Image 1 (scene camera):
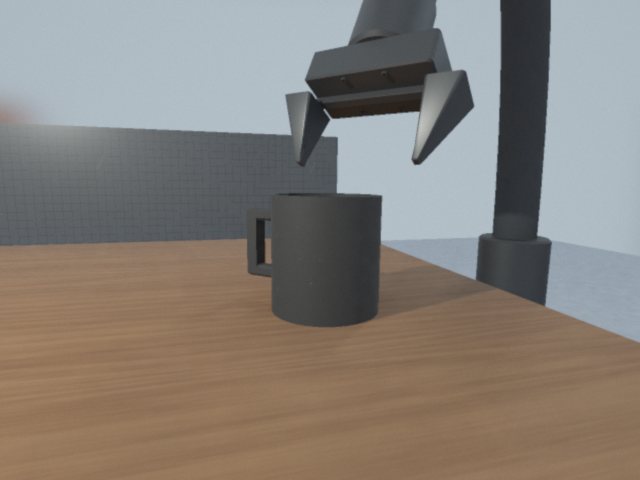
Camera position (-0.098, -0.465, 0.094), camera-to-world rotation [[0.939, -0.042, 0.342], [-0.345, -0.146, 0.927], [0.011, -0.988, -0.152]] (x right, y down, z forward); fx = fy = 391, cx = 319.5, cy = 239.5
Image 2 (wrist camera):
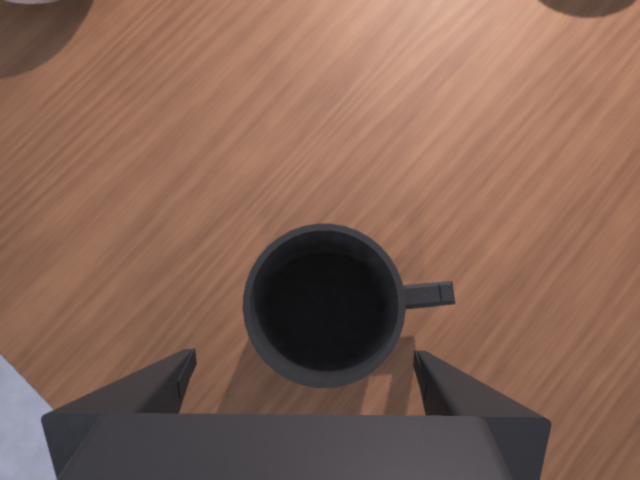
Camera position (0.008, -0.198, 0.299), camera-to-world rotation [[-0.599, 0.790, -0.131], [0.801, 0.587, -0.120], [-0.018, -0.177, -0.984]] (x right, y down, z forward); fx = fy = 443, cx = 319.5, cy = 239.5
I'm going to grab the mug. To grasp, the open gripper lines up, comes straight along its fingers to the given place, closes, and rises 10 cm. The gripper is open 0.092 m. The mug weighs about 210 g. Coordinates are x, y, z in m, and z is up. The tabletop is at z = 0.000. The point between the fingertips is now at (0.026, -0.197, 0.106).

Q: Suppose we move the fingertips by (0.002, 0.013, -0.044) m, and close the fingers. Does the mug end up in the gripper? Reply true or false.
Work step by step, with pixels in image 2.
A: Open fingertips: (237, 367) and (415, 369)
Their height above the table: 0.062 m
Way in: clear.
The fingers overlap it by 0.020 m from their tips.
They only catch its edge, so the first finger pushes it aside.
Answer: false

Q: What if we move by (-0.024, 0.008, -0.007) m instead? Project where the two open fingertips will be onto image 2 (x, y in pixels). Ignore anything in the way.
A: (249, 320) and (456, 321)

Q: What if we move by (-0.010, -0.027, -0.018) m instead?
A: (177, 301) and (371, 302)

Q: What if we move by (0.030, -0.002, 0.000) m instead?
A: (147, 411) and (368, 413)

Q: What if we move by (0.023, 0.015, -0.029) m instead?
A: (207, 410) and (400, 412)
